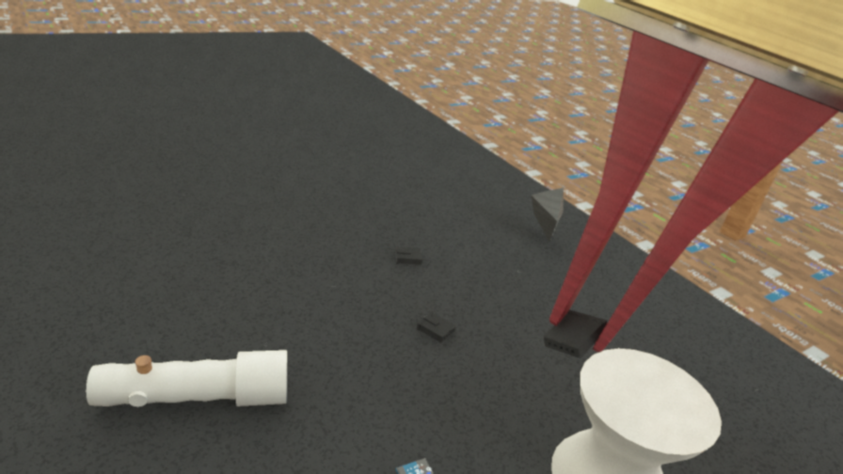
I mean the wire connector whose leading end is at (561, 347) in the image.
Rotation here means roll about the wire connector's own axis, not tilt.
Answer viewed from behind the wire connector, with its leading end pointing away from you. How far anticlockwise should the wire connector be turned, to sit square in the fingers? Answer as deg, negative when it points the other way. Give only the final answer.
28
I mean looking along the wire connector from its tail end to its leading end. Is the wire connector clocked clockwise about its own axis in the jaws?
yes
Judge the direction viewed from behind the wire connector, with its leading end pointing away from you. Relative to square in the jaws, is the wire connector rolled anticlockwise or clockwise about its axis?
clockwise
